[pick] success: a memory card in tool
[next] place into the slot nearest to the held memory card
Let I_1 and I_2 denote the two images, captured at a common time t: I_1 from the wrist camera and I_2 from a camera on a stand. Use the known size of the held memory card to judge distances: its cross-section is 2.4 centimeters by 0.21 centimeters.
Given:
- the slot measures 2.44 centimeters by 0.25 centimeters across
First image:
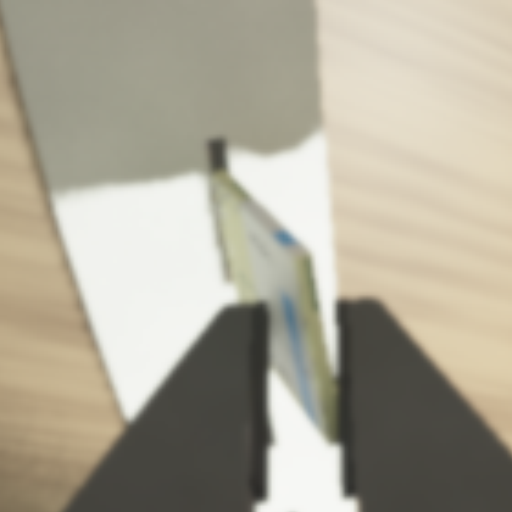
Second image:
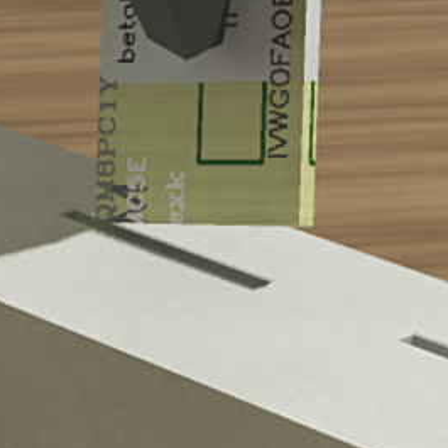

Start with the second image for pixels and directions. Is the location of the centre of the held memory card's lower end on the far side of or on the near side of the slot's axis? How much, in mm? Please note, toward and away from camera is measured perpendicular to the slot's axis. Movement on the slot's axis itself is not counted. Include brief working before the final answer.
The second image: leading end at (200, 224), slot at (163, 246)
The first image: leading end at (234, 252), slot at (227, 214)
Let g be the gap along the axis, d the offset away from the second image's camera, and s the offset to the right in the second image
s ≈ 3.3 mm
In the second image it looks 2.3 mm out along the axis: 0.94 g + 0.35 d = 2.3
In the first image it looks 0.1 mm across the axis (right is positive): 0.79 d + 0.61 s = 0.1
Solving: g = 3.3 mm, d = -2.4 mm
Final answer: 2.4 mm to the near side
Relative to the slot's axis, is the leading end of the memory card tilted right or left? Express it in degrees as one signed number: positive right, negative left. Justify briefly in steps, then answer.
Leading end at (200, 224)
10 mm back along its center line: (204, 117)
If it were straight, that would be at (211, 123)
The difference has a component of 7.3 px left
At about 10.83 px/mm, that's 7.3 / 10.83 = 0.7 mm
Its back end leans asin(0.7 / 10) = 4° that way, so its leading end points right
Final answer: 4
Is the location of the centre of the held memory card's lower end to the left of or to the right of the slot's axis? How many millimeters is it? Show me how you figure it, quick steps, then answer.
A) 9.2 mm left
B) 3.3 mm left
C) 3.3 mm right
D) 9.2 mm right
Leading end at (200, 224), slot at (163, 246)
Gap along the axis ≈ 3.4 mm
Pushed straight in, it lands at (197, 258)
Its miss has a component of 34.7 px right
Scale that way ≈ 10.6 px/mm
Offset = 34.7 / 10.6 = 3.3 mm
Final answer: C
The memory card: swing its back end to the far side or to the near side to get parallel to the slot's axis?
near side
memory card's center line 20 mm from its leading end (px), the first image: (283, 311)
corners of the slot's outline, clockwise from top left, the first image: (206, 140), (225, 137), (247, 279), (230, 282)
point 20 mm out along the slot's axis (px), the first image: (244, 313)
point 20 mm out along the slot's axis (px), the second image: (183, 43)
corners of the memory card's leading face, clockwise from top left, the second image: (95, 222), (109, 222), (312, 227), (299, 227)
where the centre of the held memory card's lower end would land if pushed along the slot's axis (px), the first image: (231, 237)
